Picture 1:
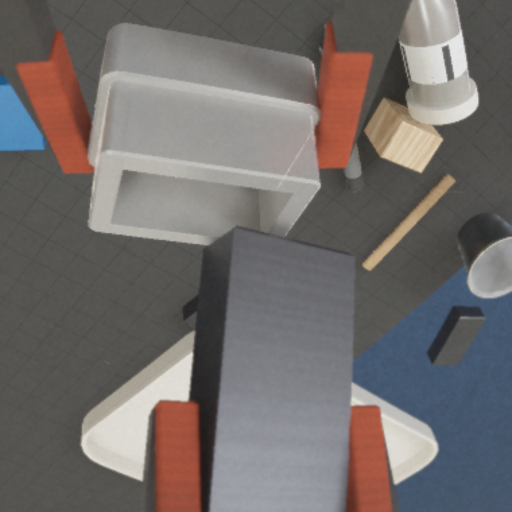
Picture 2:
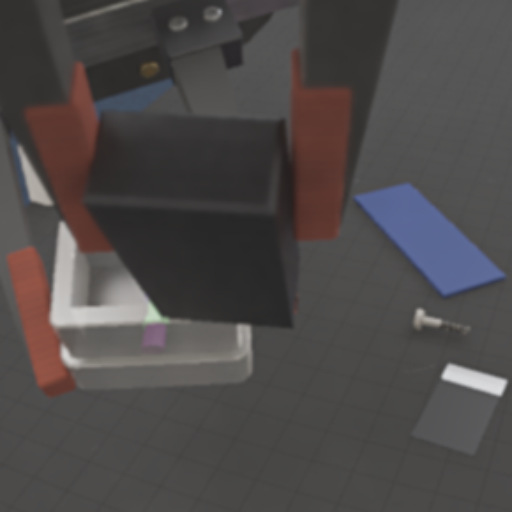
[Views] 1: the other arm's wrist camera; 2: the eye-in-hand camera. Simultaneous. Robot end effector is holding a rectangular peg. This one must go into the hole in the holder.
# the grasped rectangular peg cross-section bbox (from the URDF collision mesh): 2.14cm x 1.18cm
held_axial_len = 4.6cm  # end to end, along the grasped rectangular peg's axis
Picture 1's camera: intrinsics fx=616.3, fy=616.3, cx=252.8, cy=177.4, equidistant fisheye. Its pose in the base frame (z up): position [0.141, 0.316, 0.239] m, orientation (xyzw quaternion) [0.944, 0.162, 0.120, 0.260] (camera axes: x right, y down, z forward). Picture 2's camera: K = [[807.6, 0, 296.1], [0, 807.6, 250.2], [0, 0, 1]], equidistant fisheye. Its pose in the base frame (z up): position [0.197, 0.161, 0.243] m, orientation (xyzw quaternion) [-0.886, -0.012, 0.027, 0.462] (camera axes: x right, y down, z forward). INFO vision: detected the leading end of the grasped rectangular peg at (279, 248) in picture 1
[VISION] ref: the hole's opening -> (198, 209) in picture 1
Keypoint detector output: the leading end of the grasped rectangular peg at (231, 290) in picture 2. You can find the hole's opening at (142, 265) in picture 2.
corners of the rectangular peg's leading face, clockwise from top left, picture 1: (209, 244), (237, 225), (348, 252), (314, 268)
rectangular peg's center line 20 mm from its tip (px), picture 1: (271, 372)
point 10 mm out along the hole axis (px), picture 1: (198, 270)
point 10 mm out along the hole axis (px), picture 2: (133, 233)
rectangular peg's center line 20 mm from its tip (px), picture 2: (214, 244)
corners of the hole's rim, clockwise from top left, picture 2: (75, 233), (214, 225), (215, 300), (69, 308)
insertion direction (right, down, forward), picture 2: [-0.01, 0.53, 0.85]
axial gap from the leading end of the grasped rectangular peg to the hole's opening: 1 mm
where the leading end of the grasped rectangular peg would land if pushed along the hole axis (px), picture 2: (231, 294)
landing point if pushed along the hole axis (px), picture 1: (278, 241)

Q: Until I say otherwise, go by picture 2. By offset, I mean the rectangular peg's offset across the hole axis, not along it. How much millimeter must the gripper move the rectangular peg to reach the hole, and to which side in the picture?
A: 13 mm to the left

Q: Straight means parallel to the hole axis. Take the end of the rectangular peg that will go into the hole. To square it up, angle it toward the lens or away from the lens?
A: Toward the lens

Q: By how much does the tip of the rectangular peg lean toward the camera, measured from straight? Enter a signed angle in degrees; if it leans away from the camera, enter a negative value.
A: -9.6°

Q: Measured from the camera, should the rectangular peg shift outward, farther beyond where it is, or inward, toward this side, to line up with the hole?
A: Outward

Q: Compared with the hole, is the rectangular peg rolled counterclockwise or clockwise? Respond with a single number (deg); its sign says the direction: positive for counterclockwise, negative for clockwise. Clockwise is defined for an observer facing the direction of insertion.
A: -9.3

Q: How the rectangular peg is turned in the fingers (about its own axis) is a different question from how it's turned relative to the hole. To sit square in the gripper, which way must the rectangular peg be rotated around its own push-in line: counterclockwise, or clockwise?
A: It must be rotated counterclockwise, by 8.9 degrees.

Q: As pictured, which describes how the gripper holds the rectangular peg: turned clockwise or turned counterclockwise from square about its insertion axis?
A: It's held turned clockwise from square.

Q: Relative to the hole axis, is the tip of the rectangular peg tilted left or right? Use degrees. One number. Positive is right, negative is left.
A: 5.4

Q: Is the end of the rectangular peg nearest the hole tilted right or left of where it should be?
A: right

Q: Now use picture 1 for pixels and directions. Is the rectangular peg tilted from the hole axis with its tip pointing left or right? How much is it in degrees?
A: 6.5° right

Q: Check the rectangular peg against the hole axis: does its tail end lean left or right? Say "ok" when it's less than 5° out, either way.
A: left
